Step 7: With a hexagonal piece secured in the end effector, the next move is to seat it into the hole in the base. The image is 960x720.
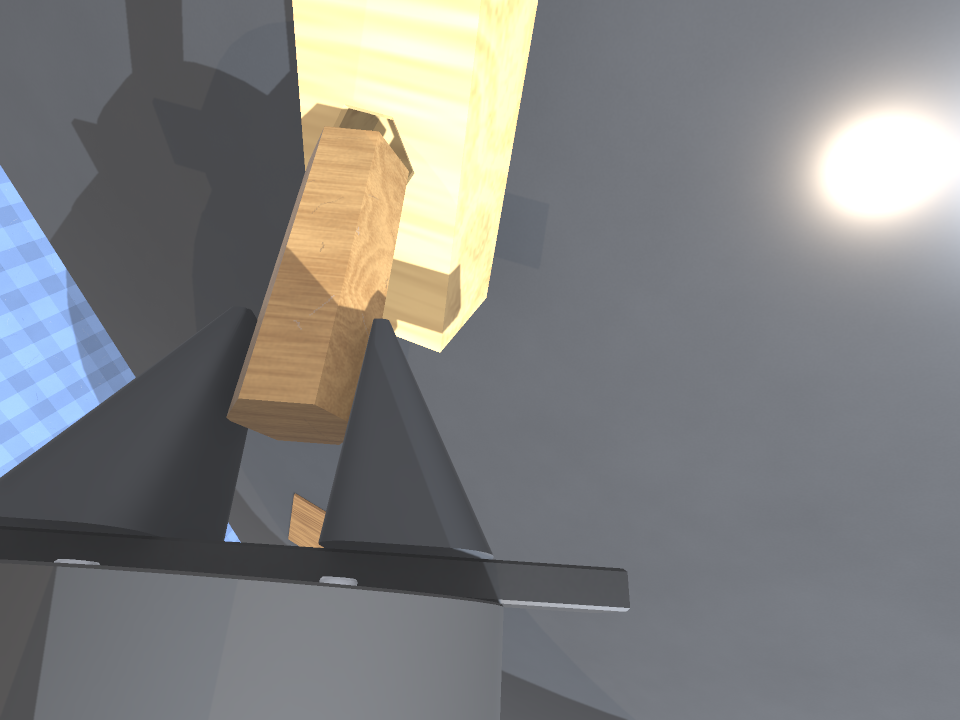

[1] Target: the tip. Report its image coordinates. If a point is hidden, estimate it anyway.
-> [358, 166]

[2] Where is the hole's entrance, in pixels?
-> [368, 159]

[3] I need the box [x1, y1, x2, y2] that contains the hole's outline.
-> [329, 110, 408, 204]

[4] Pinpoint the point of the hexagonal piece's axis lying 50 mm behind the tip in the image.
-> [316, 333]

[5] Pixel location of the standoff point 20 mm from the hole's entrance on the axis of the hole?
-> [321, 178]

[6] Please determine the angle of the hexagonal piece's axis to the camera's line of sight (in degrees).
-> 43.7°

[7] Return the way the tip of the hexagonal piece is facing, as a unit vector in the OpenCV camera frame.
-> [0.06, -0.88, 0.48]

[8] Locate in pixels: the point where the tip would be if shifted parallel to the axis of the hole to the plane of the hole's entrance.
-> [375, 159]

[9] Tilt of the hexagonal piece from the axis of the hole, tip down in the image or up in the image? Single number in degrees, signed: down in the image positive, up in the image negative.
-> -31.6

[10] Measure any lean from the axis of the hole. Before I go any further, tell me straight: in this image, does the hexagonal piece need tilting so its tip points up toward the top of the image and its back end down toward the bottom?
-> No

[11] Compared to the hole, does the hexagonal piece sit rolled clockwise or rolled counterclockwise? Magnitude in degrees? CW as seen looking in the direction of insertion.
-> clockwise, 1.1°

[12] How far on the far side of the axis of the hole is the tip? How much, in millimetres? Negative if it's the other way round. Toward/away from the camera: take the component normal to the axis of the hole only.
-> -2.2

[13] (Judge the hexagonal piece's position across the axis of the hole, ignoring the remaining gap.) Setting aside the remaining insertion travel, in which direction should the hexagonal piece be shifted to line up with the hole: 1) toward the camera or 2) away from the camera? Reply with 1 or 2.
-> 2

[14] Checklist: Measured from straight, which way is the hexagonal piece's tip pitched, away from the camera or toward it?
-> The tip is pitched 6.2° away from the camera.
